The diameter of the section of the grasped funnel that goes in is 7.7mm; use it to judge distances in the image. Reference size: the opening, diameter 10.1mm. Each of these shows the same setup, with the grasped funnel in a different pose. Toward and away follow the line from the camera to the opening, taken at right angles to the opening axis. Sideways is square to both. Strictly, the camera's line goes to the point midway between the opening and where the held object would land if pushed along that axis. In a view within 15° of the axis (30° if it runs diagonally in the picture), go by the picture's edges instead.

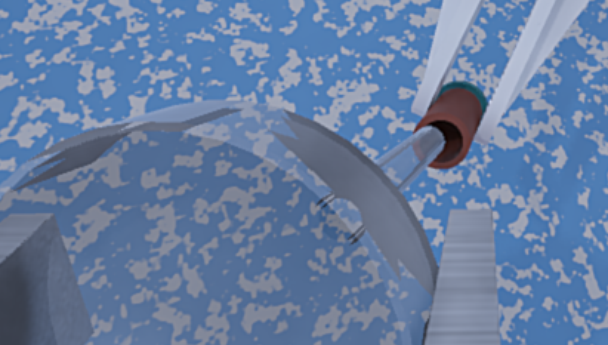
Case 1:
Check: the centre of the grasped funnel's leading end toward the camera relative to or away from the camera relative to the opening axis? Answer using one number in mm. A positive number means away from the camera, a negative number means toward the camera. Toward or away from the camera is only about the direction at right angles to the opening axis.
-3.2

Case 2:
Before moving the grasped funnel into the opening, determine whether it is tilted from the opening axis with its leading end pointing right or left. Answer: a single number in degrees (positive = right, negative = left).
+6

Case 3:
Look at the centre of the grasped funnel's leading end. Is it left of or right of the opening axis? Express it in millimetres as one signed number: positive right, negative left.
-2.1

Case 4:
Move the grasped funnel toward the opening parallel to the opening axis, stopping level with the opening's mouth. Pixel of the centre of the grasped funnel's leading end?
(440, 124)

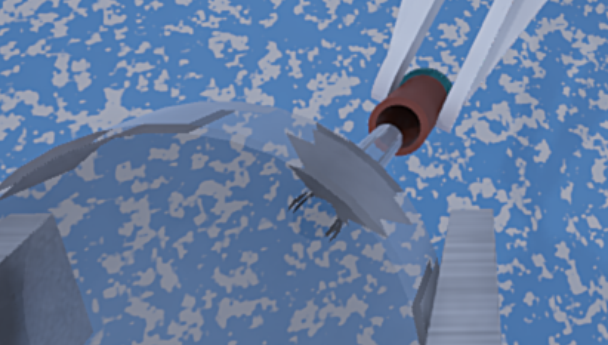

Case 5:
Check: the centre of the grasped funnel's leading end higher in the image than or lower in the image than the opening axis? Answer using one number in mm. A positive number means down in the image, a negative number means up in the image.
0.0

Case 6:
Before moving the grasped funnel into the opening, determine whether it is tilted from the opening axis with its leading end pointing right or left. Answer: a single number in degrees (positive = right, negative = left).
0

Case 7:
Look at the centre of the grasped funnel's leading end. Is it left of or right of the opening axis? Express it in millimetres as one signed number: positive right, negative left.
0.0

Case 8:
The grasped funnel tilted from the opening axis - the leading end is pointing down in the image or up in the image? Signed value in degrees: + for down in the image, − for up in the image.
0

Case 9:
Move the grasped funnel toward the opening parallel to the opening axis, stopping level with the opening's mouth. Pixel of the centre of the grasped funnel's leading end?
(398, 126)

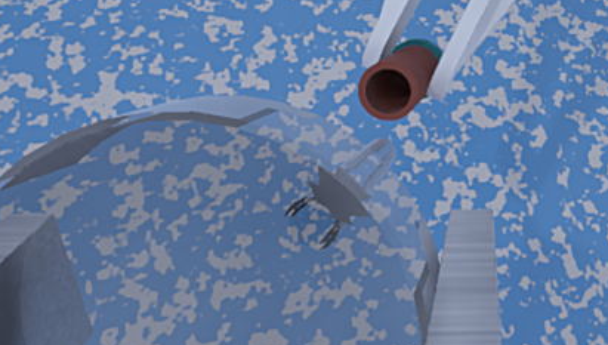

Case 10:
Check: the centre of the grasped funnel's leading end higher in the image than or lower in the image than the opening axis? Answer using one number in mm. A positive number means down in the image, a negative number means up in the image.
+10.9

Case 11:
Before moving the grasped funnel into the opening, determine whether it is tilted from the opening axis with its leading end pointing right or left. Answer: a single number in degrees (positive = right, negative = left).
-1

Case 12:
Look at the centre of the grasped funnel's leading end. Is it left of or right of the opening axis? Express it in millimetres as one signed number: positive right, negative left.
+0.7

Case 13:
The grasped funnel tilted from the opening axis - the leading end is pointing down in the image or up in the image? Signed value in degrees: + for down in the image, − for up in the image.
+3

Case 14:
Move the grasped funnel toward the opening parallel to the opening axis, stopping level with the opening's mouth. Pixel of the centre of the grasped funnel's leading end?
(392, 139)
